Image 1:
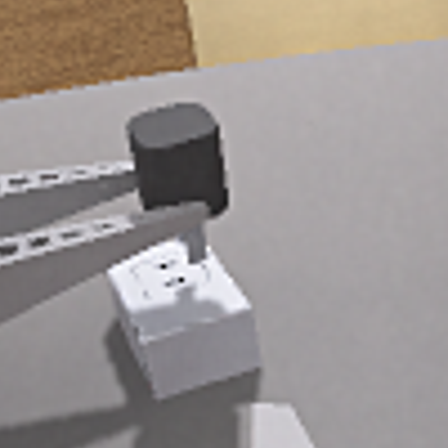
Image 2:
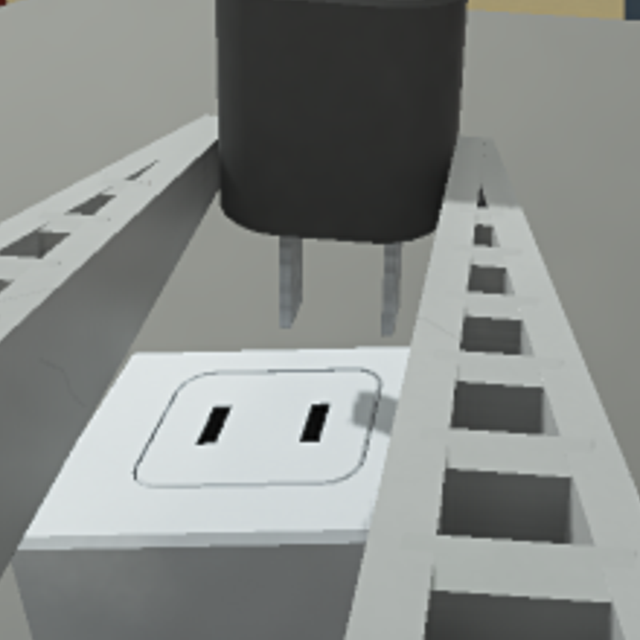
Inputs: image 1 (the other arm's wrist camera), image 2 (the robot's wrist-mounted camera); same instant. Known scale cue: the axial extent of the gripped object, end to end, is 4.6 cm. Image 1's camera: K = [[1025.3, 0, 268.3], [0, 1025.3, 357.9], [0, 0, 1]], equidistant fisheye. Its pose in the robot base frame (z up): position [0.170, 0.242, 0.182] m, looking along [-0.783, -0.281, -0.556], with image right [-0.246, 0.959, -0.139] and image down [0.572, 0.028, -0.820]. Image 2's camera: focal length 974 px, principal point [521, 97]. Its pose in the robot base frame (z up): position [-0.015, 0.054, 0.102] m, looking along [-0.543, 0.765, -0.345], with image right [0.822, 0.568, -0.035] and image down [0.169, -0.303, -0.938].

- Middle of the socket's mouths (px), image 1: [170, 273]
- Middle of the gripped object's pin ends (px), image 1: [192, 251]
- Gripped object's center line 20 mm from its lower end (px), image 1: [183, 198]
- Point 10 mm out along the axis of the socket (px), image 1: [165, 246]
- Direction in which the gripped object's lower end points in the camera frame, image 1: [0.09, 0.76, 0.65]
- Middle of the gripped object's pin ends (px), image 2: [340, 320]
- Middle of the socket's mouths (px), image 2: [264, 423]
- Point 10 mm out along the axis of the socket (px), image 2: [254, 355]
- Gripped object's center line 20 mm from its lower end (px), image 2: [344, 178]
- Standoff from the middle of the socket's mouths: 0.0103 m
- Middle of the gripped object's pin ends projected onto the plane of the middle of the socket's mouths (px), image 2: [348, 387]
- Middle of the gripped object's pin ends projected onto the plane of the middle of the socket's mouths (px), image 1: [198, 279]
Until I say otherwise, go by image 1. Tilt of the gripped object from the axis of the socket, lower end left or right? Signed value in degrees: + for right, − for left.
-1
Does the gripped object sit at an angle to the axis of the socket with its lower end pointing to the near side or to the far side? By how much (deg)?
7° to the far side
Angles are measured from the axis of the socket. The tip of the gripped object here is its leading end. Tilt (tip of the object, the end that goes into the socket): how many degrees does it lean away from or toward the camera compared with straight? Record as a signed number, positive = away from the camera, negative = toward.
7°
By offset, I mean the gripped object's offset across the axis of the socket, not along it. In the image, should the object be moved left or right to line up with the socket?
Left
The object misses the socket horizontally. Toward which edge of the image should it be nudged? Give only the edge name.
left
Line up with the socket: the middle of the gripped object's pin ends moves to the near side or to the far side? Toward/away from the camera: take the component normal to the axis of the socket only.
Far side
